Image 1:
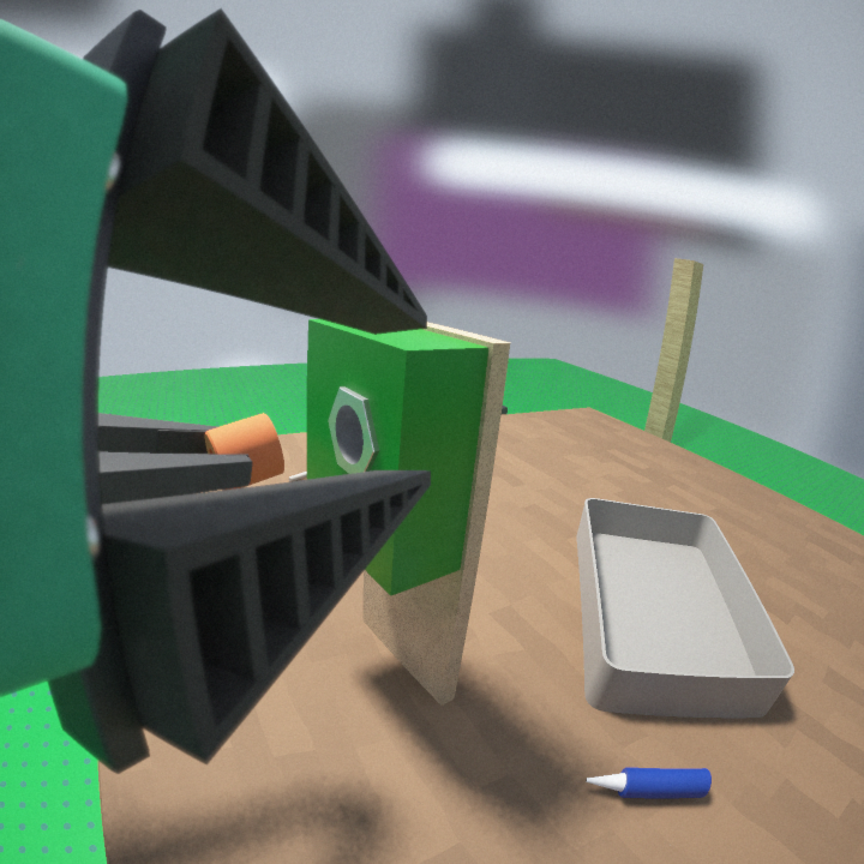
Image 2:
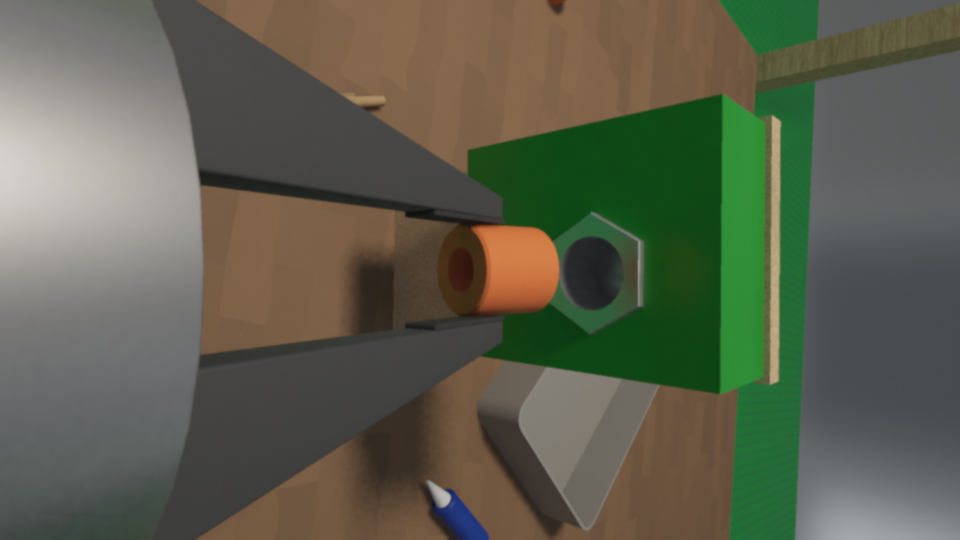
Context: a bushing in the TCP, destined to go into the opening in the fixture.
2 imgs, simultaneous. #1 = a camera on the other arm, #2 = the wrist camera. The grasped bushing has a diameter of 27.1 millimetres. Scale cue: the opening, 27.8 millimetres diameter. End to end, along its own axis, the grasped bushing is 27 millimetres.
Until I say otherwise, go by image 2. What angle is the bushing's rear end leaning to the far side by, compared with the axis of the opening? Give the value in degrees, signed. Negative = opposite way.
9.2

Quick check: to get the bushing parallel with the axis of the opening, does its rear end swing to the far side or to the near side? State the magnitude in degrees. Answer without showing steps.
Near side, 9.2°

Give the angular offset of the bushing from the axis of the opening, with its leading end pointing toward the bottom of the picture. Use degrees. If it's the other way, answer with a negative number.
-1.2

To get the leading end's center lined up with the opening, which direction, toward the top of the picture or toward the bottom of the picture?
Down

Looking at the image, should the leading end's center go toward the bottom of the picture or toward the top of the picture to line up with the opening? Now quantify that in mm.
Down, 1 mm

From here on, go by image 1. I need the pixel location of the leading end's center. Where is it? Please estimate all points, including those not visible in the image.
(271, 443)

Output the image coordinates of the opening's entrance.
(348, 434)

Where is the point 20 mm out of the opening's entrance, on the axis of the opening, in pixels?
(309, 440)

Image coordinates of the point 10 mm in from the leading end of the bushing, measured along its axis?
(250, 451)

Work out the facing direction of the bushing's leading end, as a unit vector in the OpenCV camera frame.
[0.79, -0.29, 0.54]

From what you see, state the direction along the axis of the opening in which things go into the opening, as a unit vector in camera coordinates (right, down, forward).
[0.79, -0.14, 0.59]

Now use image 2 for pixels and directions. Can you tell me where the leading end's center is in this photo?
(528, 269)

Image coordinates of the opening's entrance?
(589, 273)

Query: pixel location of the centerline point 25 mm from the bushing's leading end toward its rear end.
(464, 269)

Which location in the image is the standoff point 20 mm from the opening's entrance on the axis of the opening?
(558, 272)

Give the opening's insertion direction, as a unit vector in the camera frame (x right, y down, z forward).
[0.70, 0.02, 0.72]

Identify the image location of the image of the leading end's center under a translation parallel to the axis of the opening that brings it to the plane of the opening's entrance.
(592, 271)

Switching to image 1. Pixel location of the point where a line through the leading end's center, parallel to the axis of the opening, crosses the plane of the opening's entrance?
(348, 432)
